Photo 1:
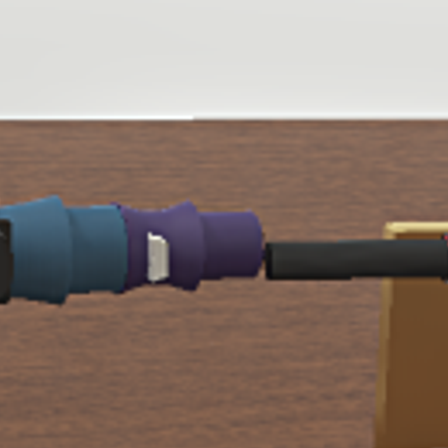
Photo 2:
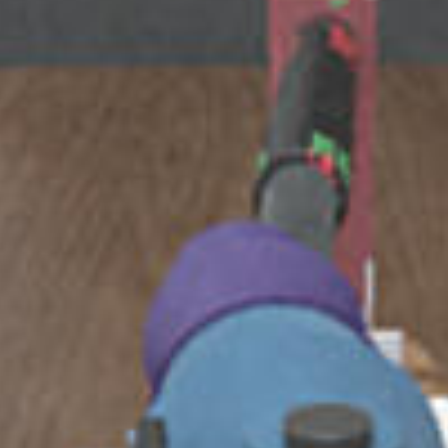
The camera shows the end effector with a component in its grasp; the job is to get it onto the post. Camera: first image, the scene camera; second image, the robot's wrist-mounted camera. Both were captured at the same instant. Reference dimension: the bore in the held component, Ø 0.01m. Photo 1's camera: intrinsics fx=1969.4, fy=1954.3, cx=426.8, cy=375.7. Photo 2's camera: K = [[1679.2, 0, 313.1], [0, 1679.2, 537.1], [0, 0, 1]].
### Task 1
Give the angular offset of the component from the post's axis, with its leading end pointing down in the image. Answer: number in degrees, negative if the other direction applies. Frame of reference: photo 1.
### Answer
-1.0
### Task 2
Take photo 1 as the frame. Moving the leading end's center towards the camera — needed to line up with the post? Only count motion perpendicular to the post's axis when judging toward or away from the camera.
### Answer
yes
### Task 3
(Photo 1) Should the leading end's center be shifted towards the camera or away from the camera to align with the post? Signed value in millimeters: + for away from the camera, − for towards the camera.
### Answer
-3.1
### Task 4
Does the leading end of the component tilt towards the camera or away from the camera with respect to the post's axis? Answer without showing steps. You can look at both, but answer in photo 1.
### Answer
away
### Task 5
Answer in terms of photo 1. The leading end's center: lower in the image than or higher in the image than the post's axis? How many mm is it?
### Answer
3.8 mm higher
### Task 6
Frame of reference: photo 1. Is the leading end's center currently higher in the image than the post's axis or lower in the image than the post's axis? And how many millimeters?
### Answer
3.8 mm higher
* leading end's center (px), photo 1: [252, 244]
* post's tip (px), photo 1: [268, 261]
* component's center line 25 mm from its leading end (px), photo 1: [147, 247]
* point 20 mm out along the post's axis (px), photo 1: [181, 262]
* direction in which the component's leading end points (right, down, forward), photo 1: [0.90, -0.06, 0.43]
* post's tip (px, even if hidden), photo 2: [283, 314]
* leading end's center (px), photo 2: [242, 295]
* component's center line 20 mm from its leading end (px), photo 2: [260, 364]
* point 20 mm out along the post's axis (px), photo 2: [272, 387]
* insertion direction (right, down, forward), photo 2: [0.04, -0.46, 0.89]
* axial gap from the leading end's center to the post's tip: 3.0 mm
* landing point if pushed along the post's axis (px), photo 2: [244, 286]
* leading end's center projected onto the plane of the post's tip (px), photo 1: [264, 244]
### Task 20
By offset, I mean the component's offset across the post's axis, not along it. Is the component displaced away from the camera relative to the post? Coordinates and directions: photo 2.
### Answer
No
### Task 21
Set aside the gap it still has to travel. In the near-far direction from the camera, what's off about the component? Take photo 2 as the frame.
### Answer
It's too near the camera.
